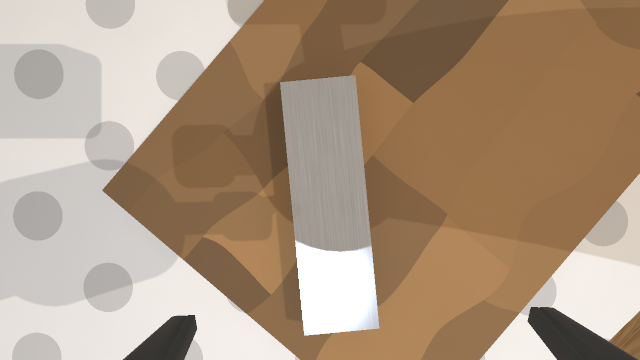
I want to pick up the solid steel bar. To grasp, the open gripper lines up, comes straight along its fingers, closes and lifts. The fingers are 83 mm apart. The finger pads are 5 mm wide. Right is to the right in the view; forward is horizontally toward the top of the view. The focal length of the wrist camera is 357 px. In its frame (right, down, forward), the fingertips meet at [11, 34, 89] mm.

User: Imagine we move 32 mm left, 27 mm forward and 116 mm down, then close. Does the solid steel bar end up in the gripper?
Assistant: No.

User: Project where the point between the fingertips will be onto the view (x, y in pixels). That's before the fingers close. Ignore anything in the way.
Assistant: [283, 192]

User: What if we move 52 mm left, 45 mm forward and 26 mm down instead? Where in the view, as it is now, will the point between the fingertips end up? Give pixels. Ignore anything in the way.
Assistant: [192, 146]

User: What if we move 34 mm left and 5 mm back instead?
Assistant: [226, 338]
